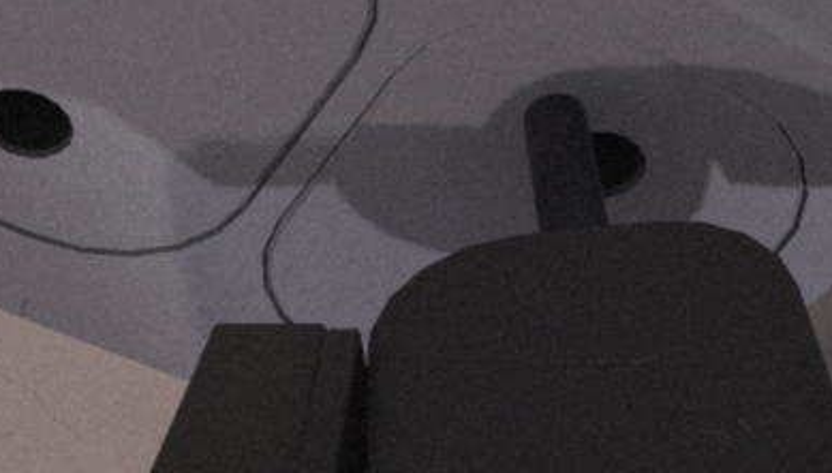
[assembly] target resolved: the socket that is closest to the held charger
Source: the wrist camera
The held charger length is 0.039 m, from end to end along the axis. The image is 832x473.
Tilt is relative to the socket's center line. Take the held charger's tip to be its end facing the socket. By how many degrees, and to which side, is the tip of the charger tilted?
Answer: 8° to the left
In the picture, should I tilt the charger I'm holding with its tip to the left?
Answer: No
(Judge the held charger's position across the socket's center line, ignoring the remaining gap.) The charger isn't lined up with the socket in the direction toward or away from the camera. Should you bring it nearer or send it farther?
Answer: Farther
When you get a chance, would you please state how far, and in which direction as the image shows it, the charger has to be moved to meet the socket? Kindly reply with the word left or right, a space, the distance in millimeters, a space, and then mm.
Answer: left 2.0 mm
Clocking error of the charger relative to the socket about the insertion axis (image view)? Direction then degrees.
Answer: CCW 34 deg
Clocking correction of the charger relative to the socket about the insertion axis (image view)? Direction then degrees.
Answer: CW 34 deg
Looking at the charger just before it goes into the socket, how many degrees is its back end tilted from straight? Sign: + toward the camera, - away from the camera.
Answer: +4°
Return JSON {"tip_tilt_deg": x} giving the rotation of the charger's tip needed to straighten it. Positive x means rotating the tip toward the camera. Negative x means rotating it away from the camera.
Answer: {"tip_tilt_deg": 4}
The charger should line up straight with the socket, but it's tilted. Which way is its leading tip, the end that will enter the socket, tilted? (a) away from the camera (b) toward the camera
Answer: a
